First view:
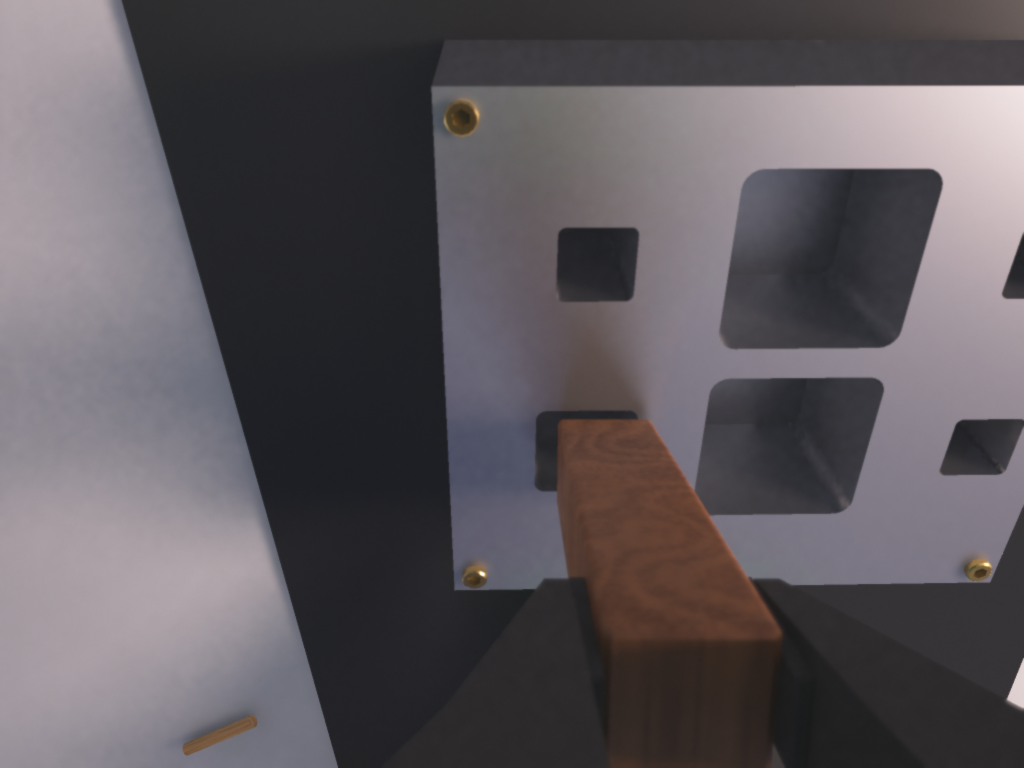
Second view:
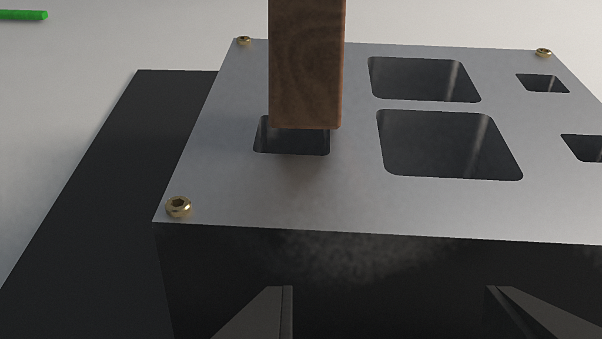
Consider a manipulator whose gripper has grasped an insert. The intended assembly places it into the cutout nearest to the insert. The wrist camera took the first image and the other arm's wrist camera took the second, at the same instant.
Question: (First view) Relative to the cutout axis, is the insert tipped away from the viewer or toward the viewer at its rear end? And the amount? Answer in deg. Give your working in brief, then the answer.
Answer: Tip at [603, 462]
50 mm back along its center line: [634, 552]
If it were straight, that would be at [636, 625]
The difference has a component of 61.9 px toward the viewer
At about 3.91 px/mm, that's 61.9 / 3.91 = 15.8 mm
Its rear end leans asin(15.8 / 50) = 18° that way, so its tip points away from the viewer
So: 18° toward

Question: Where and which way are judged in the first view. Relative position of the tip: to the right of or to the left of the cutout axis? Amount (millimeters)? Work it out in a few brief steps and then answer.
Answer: Tip at [603, 462], cutout at [584, 452]
Gap along the axis ≈ 4.5 mm
Pushed straight in, it lands at [601, 451]
Its miss has a component of 16.2 px to the right
Scale that way ≈ 4.13 px/mm
Offset = 16.2 / 4.13 = 3.9 mm
So: 3.9 mm right

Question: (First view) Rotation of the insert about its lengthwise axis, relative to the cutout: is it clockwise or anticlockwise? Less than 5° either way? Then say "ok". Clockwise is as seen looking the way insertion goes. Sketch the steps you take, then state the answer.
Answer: Across its tip, its midline runs from [562, 462] to [644, 462]
Matched to the cutout, that would run from [562, 462] to [644, 462]
So it's rolled about 0°
So: ok
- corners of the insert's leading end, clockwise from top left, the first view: [562, 422], [646, 422], [643, 501], [561, 501]
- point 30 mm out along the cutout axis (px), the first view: [599, 536]
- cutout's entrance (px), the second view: [293, 134]
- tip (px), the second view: [305, 122]
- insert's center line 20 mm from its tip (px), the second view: [306, 59]
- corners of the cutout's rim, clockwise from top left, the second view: [260, 114], [329, 117], [329, 156], [251, 152]
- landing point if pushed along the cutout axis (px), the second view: [305, 134]
